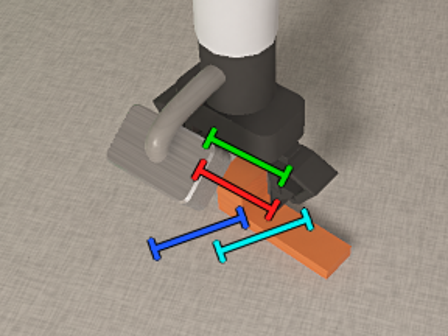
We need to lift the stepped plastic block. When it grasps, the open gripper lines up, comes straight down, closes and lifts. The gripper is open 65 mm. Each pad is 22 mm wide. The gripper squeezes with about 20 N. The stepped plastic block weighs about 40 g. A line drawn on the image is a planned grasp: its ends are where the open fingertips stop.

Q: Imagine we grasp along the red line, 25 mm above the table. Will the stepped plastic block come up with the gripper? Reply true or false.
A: true
